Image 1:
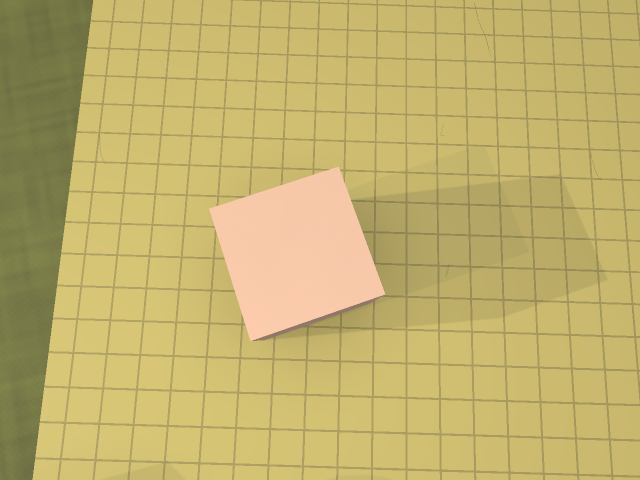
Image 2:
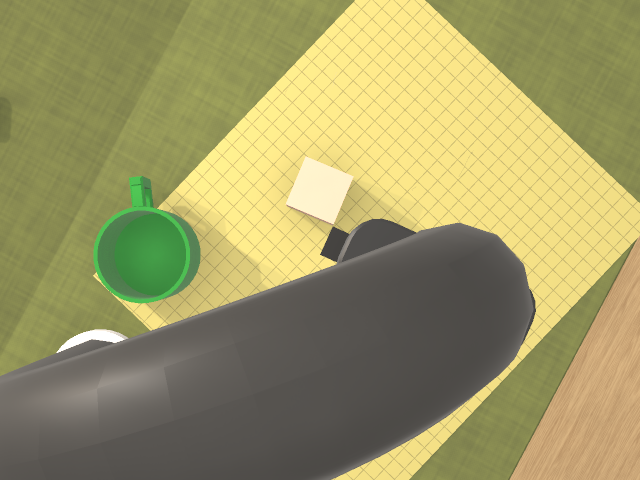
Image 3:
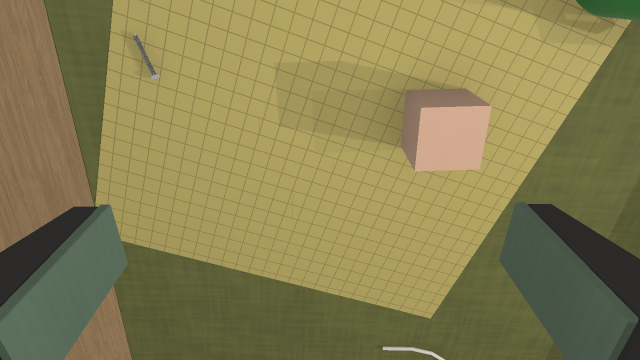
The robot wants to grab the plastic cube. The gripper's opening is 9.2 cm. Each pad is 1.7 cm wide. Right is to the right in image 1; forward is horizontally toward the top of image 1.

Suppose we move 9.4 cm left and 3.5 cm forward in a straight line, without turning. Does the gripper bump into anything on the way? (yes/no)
no
